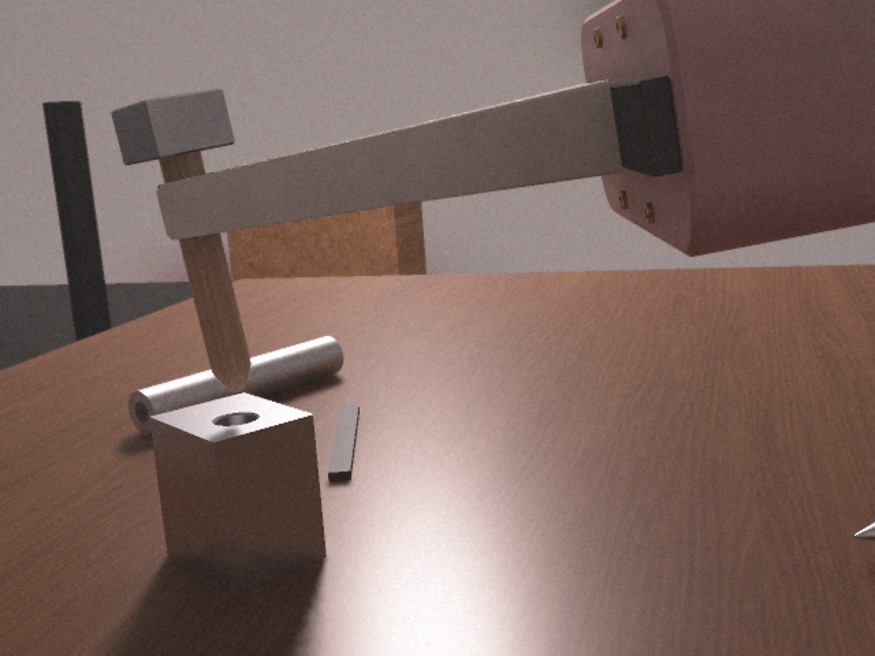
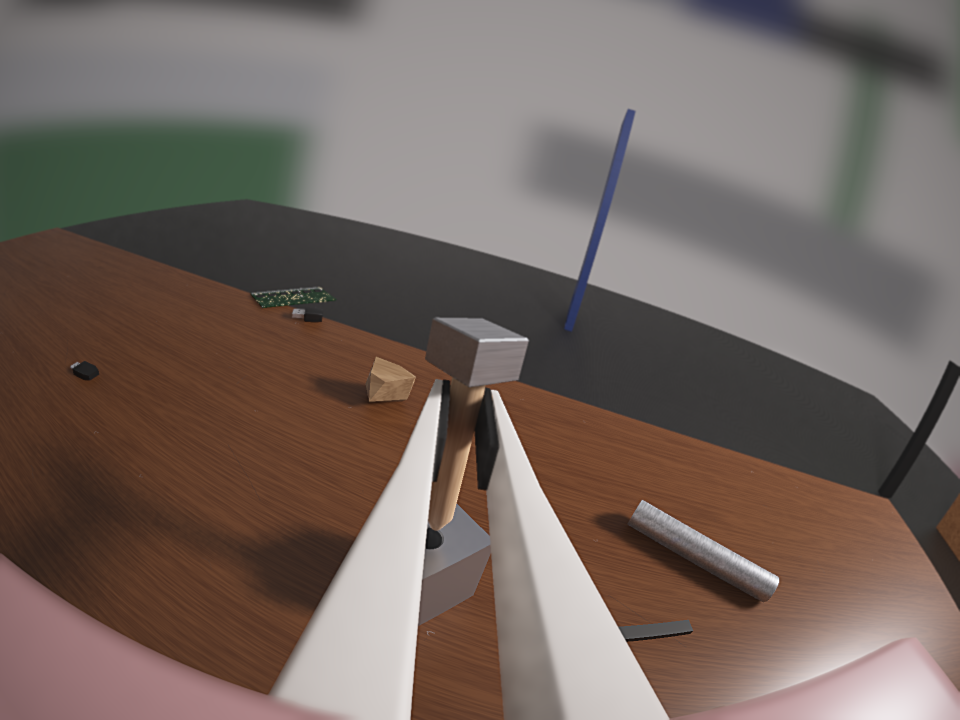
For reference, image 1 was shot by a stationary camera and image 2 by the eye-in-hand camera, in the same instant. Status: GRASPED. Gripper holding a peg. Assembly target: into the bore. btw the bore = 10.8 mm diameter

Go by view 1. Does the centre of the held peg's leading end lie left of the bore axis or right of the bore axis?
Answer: right
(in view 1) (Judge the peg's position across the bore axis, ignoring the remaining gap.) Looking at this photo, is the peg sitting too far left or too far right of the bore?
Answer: It's sitting too far right.
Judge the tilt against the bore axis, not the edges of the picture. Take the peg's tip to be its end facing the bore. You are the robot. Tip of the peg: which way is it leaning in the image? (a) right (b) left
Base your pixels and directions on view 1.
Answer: a
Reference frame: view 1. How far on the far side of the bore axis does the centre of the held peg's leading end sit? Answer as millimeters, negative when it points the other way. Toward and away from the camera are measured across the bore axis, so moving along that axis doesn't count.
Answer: 2
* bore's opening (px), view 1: [235, 418]
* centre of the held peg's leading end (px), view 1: [237, 390]
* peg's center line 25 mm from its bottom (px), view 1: [213, 295]
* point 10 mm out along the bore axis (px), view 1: [231, 380]
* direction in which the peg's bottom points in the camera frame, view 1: [0.19, 0.96, 0.21]
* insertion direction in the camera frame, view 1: [0.07, 0.98, 0.20]
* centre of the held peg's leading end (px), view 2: [435, 527]
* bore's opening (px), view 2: [427, 537]
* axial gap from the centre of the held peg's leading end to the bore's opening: 7 mm
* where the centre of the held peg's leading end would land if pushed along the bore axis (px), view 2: [432, 539]
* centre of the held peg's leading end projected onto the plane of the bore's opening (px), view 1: [240, 416]
